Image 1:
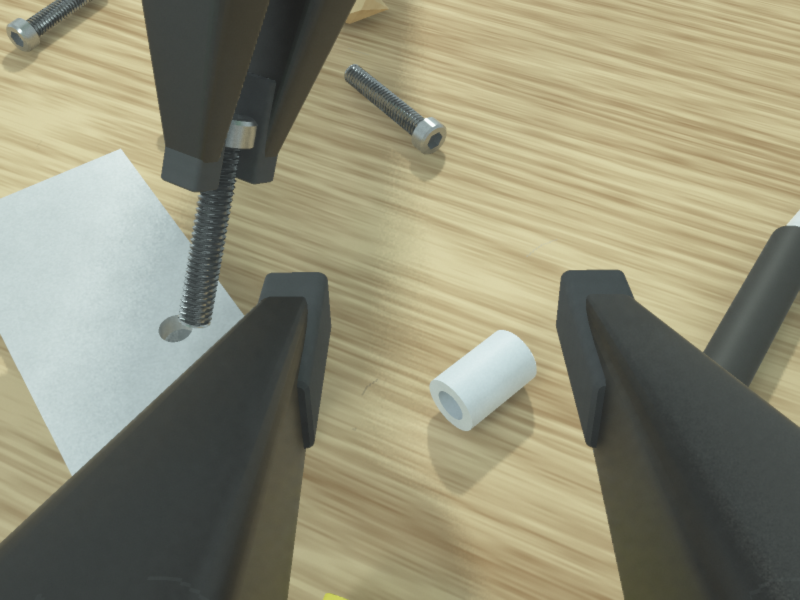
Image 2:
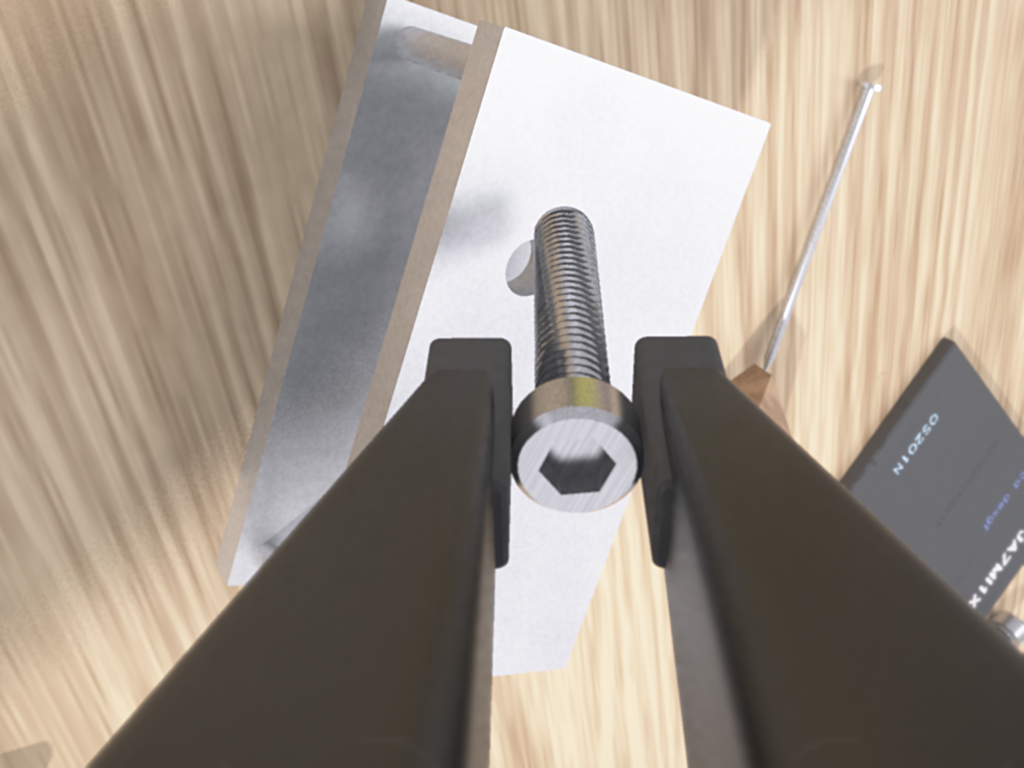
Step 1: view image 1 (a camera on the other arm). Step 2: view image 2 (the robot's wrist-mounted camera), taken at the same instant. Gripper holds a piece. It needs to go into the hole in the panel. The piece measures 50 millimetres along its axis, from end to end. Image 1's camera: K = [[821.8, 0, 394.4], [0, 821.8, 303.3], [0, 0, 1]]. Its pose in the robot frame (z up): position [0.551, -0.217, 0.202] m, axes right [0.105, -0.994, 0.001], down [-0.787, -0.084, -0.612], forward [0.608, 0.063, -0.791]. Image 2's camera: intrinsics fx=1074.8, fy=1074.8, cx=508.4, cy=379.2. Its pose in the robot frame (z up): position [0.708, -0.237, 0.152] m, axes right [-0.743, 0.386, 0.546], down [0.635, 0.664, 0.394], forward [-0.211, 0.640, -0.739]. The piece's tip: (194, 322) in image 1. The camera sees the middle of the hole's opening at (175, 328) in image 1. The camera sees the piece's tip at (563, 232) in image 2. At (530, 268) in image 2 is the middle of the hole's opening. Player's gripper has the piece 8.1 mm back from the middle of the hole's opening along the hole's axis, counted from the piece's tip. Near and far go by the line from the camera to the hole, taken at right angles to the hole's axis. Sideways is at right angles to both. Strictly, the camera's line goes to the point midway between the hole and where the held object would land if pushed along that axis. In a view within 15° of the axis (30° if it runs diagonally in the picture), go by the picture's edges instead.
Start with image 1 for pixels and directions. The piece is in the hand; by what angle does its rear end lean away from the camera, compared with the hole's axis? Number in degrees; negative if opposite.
25
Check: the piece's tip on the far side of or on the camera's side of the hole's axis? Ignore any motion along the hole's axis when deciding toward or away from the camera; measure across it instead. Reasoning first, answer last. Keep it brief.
Image 1: tip at (194, 322), hole at (175, 328)
Image 2: tip at (563, 232), hole at (530, 268)
Let g be the gap along the axis, d the offset away from image 1's camera, and s the offset to the right in image 1
s ≈ 4.6 mm
In image 1 it looks 0.1 mm out along the axis: 0.62 g + 0.78 d - 0.01 s = 0.1
In image 2 it looks -6.1 mm across the axis (down is positive): 1.0 d + 0.05 s = -6.1
Solving: g = 8.2 mm, d = -6.3 mm
Answer: Camera's side
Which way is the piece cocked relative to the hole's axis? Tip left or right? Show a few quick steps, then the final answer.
Tip at (194, 322)
30 mm back along its center line: (214, 201)
If it were straight, that would be at (166, 236)
The difference has a component of 59.4 px right
At about 4.71 px/mm, that's 59.4 / 4.71 = 12.6 mm
Its rear end leans asin(12.6 / 30) = 25° that way, so its tip points left
Answer: Left
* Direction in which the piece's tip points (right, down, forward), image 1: [-0.24, 0.91, 0.34]
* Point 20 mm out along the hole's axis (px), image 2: (620, 318)
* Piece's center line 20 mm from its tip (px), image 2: (568, 308)
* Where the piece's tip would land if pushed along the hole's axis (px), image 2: (528, 214)
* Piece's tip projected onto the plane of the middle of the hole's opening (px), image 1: (200, 341)
